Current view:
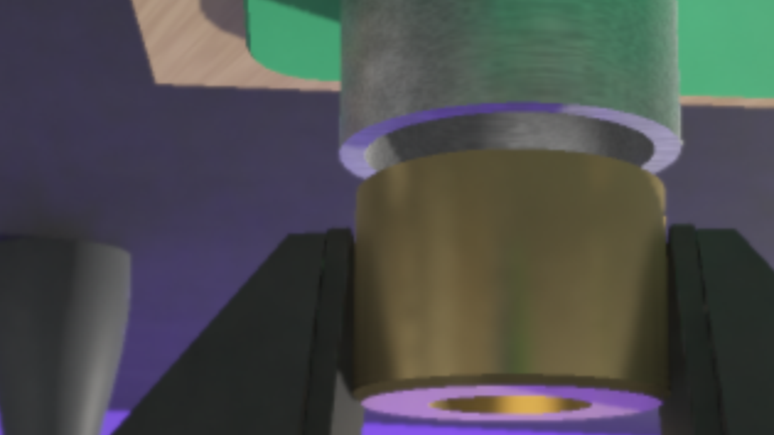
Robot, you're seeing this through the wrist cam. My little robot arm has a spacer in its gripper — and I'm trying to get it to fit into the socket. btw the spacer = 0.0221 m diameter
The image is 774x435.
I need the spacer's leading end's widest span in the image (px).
308
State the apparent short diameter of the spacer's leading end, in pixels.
88
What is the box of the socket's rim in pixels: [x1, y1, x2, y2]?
[365, 111, 654, 193]
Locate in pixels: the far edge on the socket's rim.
(509, 193)
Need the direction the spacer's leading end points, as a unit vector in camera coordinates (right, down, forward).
[0.01, -0.98, 0.19]
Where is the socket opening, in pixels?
(508, 157)
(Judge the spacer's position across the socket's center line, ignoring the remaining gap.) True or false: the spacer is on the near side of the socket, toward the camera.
True
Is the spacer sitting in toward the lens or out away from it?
in
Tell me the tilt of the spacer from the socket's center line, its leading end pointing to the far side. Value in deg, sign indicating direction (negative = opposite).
+2
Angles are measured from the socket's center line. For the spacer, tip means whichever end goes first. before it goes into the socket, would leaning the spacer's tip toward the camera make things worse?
no
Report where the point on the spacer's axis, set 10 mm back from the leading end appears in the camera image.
(509, 333)
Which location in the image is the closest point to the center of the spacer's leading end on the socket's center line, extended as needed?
(509, 216)
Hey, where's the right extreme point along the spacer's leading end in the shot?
(663, 195)
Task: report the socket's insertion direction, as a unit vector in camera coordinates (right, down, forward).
[0.00, -0.99, 0.15]
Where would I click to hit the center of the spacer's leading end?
(509, 197)
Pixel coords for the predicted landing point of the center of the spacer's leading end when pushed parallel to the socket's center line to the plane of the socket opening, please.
(508, 134)
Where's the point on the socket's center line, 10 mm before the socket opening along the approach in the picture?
(510, 283)
